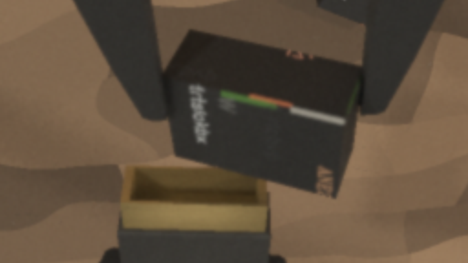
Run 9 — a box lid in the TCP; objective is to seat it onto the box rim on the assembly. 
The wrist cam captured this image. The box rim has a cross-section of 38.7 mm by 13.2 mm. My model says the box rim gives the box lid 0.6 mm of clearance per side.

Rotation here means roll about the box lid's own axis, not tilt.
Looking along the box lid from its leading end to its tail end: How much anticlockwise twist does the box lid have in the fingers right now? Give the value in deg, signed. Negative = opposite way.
20

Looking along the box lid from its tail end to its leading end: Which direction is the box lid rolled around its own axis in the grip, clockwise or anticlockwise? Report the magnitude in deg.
Clockwise, 20 degrees

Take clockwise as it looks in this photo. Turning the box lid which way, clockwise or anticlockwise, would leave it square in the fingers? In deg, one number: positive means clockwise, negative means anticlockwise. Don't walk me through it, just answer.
-20

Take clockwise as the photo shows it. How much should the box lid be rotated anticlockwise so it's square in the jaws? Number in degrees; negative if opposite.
20
